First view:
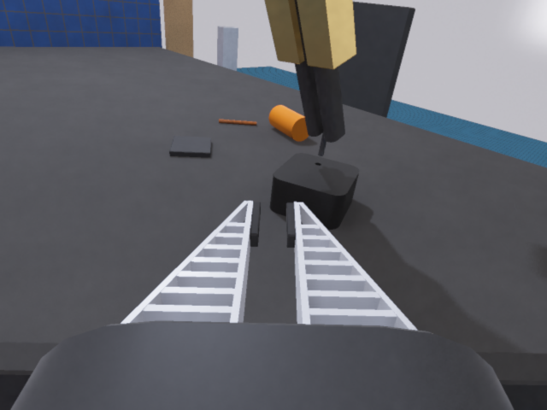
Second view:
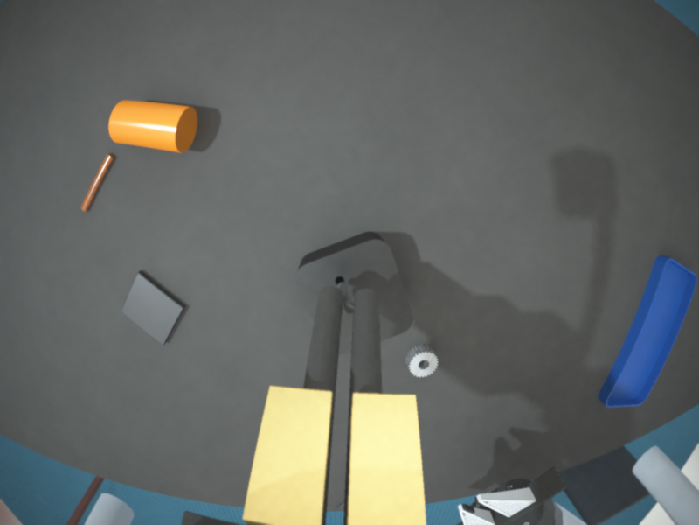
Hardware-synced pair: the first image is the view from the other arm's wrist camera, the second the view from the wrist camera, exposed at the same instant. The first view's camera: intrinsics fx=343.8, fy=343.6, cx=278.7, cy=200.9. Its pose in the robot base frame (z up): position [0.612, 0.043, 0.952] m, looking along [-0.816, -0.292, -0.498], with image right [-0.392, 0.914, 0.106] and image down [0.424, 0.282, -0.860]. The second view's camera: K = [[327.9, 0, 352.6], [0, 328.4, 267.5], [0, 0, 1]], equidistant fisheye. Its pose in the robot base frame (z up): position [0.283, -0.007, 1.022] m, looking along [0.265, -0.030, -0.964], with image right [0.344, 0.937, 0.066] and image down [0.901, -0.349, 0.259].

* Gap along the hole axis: 9.1 mm
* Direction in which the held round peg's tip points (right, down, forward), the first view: [-0.13, 0.80, 0.59]
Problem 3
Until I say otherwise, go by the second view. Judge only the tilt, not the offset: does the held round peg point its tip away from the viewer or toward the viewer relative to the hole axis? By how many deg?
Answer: 4° toward
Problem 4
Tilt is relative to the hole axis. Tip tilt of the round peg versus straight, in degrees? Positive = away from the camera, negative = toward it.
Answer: -4°
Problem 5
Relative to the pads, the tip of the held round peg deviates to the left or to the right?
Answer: Left
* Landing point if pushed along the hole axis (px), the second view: [341, 281]
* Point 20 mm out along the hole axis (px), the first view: [322, 142]
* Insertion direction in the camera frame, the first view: [-0.11, 0.86, 0.50]
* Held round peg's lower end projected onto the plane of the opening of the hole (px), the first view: [319, 164]
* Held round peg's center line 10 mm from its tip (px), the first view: [323, 144]
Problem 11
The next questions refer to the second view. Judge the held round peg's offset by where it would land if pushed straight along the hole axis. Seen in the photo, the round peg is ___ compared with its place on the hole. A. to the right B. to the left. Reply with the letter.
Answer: A
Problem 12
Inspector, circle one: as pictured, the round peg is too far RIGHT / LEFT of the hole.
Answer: Right
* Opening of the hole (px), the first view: [318, 164]
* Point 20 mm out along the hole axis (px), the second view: [340, 291]
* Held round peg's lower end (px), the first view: [320, 154]
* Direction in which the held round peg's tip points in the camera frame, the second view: [-0.15, -0.31, 0.94]
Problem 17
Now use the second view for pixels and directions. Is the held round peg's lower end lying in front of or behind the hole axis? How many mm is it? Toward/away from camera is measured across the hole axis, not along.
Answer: 0.4 mm behind
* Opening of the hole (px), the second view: [339, 280]
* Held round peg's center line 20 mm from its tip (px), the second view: [346, 300]
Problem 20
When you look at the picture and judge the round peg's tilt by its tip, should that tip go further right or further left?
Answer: The tip should go further right.
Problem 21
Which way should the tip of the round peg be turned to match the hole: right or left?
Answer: Right
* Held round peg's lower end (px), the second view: [342, 286]
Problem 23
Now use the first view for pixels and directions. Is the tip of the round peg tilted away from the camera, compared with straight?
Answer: Yes
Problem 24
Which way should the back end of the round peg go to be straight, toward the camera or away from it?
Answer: Away from the camera, by 6°.
